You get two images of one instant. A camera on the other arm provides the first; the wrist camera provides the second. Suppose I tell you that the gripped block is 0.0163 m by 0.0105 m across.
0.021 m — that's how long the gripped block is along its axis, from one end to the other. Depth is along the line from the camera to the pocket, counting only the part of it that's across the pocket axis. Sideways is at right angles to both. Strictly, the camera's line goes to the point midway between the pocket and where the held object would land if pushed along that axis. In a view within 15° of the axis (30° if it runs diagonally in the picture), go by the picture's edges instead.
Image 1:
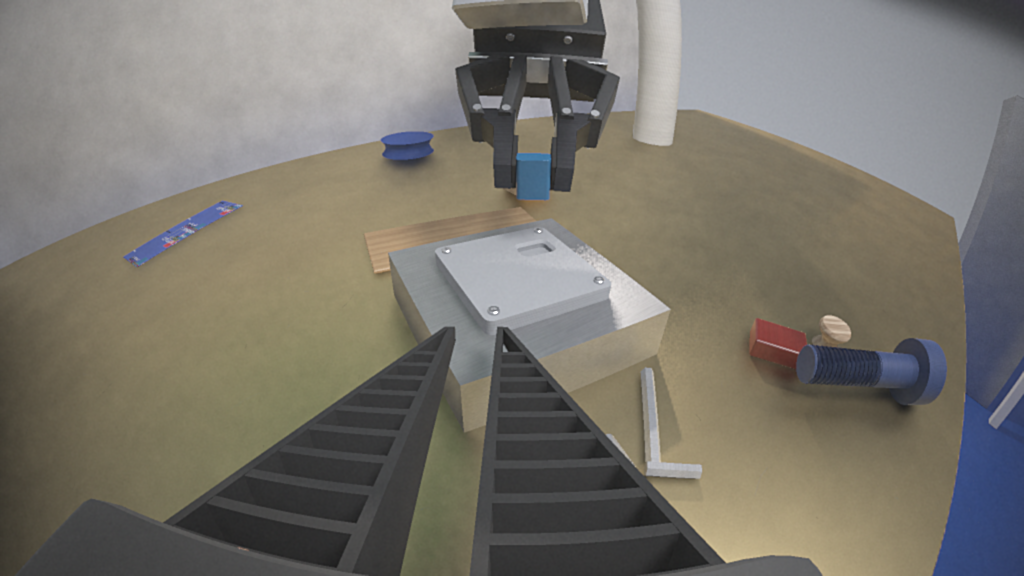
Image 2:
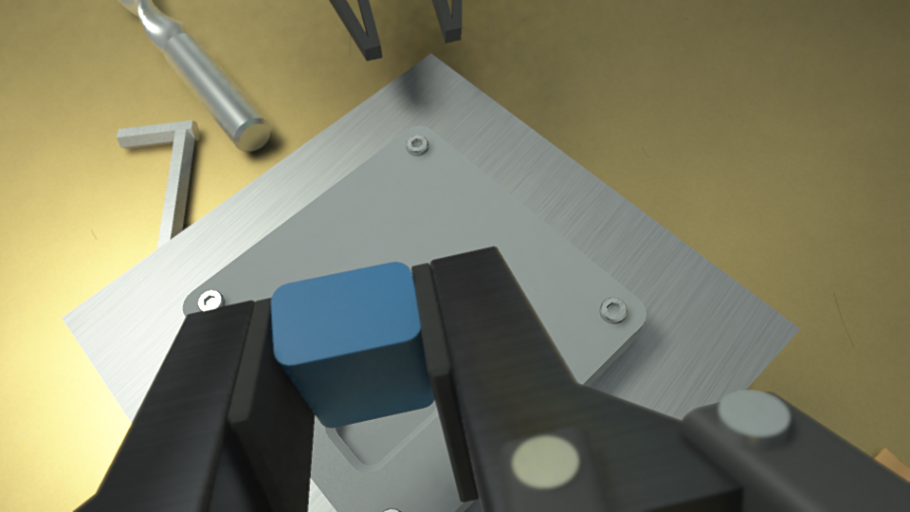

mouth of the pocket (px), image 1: [535, 247]
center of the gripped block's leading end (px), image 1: [532, 195]
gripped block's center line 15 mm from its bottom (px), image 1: [533, 167]
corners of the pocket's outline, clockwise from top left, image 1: [515, 246], [543, 239], [554, 249], [526, 255]
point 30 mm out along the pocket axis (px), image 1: [538, 194]
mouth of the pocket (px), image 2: [384, 411]
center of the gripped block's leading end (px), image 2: [374, 382]
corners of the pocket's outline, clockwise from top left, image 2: [327, 422], [400, 358], [441, 401], [367, 469]
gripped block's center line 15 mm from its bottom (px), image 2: [354, 334]
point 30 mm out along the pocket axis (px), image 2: [347, 351]
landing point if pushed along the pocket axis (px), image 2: [403, 432]
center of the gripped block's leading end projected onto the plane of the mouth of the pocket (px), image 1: [530, 243]
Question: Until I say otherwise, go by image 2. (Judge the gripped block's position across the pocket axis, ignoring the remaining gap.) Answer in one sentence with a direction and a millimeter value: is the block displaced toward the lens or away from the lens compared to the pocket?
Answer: It is displaced 5.0 mm toward the lens.
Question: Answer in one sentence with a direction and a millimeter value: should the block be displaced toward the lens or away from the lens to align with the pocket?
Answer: It should be displaced 5.0 mm away from the lens.
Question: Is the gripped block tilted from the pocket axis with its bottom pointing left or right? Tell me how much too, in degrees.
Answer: 3° left
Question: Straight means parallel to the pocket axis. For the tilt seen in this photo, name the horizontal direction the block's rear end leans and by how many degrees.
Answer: Right, 3°
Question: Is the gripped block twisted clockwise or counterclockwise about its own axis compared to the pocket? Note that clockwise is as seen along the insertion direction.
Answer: clockwise
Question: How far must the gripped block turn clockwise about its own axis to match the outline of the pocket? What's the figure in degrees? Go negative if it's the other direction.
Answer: -31
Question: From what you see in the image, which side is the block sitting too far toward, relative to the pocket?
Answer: The right
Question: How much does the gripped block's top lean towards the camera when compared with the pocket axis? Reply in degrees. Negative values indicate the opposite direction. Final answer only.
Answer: -3
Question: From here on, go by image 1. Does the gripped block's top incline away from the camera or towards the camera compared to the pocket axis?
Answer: towards
